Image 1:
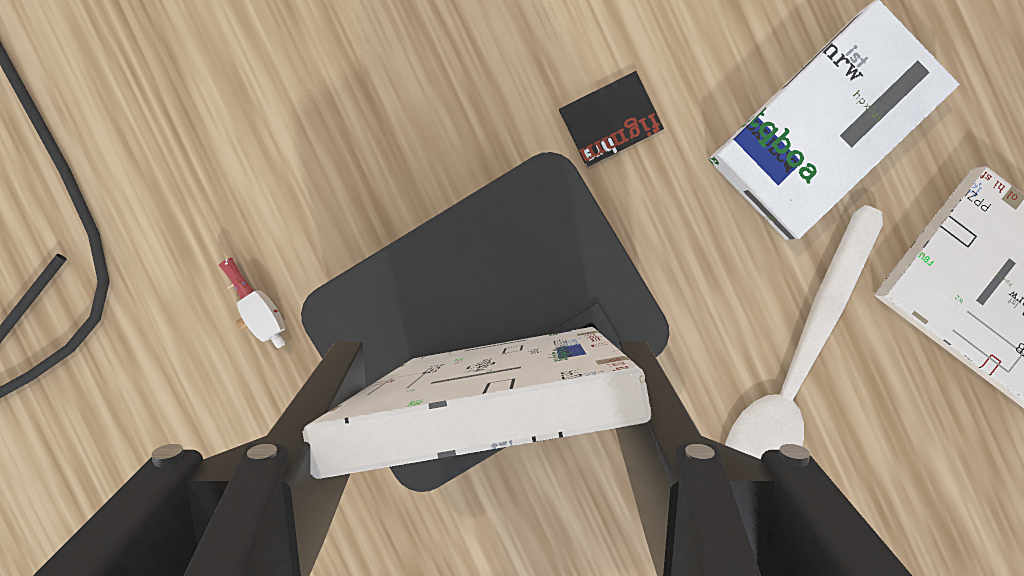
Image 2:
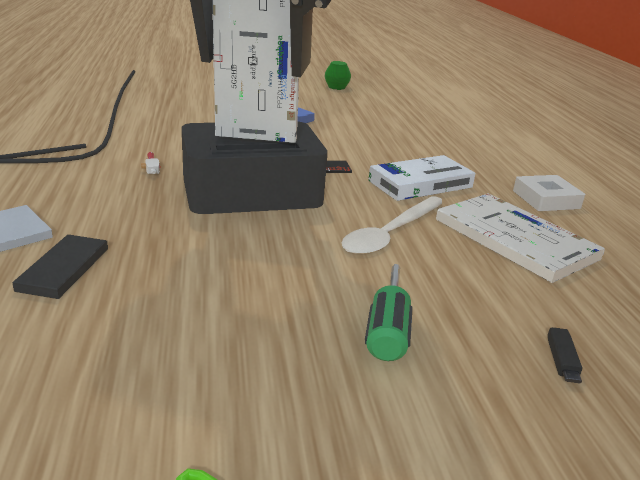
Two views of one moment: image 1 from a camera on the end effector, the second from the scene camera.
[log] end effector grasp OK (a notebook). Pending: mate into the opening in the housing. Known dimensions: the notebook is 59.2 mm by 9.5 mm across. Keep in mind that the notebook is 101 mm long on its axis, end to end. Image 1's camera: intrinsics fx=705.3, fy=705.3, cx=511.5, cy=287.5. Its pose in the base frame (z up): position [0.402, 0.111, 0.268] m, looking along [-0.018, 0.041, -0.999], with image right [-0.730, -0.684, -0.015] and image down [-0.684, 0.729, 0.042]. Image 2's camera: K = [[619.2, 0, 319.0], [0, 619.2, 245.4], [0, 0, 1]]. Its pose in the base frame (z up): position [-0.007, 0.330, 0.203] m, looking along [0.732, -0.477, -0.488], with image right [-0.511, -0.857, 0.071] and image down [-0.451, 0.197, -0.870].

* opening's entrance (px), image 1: x=520, y=383
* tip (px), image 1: x=504, y=357
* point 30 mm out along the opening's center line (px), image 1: x=520, y=402
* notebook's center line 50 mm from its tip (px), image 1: x=494, y=380
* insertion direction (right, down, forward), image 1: [0.01, -0.04, 1.00]
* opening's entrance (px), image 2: x=258, y=146
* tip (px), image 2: x=256, y=137
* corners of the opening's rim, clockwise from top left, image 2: x=215, y=144, x=296, y=142, x=300, y=147, x=217, y=150
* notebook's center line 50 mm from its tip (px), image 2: x=256, y=68
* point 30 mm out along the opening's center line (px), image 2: x=259, y=105
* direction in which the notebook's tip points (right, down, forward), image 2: [-0.06, 0.89, 0.46]
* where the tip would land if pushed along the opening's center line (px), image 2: x=256, y=141
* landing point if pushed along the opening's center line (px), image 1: x=504, y=356
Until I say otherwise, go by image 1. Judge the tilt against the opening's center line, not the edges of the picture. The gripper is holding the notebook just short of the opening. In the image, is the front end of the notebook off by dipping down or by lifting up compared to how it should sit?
down
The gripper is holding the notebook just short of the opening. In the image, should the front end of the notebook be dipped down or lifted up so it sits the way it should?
up
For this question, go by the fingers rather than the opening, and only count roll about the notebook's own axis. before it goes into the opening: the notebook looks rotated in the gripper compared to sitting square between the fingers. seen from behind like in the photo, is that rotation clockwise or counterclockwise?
counterclockwise
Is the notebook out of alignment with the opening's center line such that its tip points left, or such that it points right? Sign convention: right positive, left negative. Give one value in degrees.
1
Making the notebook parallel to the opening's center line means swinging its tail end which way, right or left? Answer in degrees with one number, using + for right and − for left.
1
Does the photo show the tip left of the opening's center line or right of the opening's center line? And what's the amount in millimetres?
left, 5 mm
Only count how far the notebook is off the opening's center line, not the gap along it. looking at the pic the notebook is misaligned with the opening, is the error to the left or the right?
to the left
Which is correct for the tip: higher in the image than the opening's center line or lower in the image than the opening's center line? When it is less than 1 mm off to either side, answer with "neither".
higher
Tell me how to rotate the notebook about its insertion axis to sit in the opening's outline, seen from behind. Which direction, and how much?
Counterclockwise, 21 degrees
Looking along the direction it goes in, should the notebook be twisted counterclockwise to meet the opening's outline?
Yes.
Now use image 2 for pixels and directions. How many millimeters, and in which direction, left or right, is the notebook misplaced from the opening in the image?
2 mm, left
